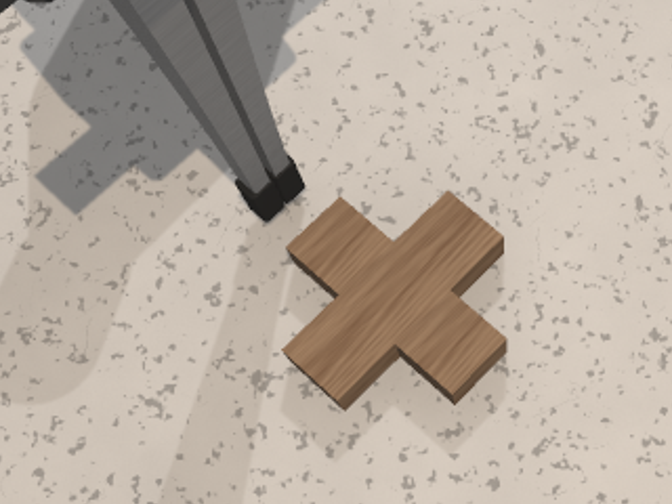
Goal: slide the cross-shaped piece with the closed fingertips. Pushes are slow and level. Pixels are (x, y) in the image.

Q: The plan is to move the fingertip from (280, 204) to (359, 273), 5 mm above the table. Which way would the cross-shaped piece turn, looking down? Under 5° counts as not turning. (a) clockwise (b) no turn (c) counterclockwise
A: b
